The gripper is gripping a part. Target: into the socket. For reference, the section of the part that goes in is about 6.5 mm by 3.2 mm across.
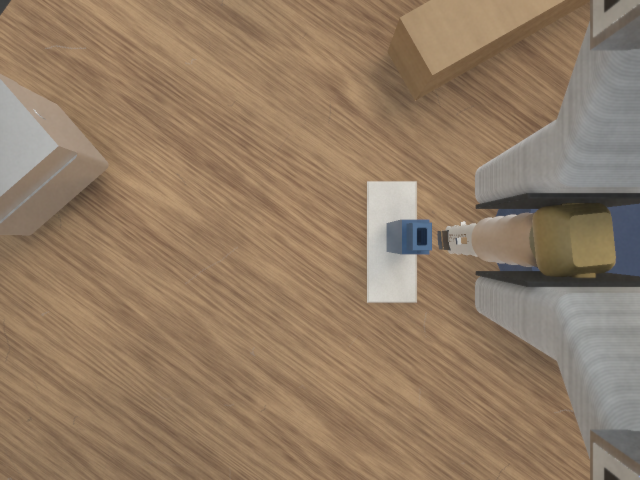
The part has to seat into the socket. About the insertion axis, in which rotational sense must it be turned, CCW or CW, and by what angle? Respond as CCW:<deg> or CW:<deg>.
CW:5.9
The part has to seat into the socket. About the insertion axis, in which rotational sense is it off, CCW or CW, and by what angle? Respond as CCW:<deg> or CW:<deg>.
CCW:5.9
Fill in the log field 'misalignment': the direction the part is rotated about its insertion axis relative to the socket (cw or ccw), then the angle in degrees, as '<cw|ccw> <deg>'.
ccw 5.9
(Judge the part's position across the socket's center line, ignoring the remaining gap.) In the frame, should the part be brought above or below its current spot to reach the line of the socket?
Above
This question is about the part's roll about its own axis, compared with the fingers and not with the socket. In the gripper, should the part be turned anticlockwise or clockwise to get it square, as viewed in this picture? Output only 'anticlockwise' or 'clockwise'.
clockwise
